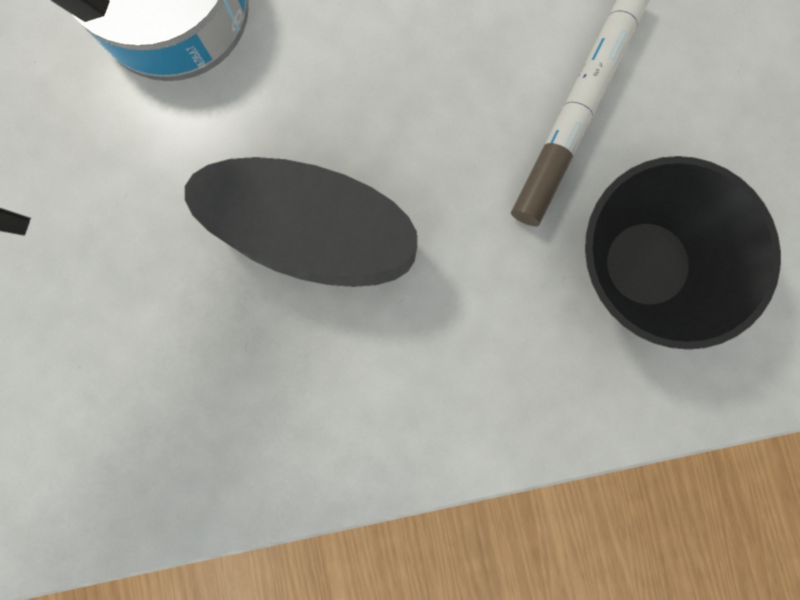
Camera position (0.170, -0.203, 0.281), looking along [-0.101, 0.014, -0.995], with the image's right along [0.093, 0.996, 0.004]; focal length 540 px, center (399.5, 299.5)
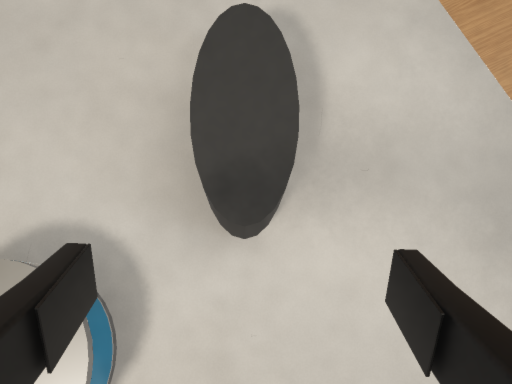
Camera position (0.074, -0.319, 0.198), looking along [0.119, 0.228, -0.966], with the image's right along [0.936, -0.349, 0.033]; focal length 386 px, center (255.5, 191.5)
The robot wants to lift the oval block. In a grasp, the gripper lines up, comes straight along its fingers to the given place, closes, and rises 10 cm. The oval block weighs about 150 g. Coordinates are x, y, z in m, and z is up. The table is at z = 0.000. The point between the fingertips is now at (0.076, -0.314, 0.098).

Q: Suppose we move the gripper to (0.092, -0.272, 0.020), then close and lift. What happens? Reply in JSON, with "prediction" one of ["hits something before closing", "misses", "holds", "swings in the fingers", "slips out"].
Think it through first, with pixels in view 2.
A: Open fingertips: (166, 184) and (322, 187)
Their height above the table: 0.020 m
Way in: clear.
The fingers overlap it by 0.028 m from their tips.
Width at the pads: 0.043 m
Once gripped, the pads press on it about 10° from head-on.
Weight: about 150 g
Center of mass: (244, 123)
The pads can hold that.
Answer: {"prediction": "holds"}

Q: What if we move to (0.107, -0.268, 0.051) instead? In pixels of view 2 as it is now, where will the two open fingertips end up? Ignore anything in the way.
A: (185, 142) and (368, 146)

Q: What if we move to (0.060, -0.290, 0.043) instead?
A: (92, 233) and (279, 237)
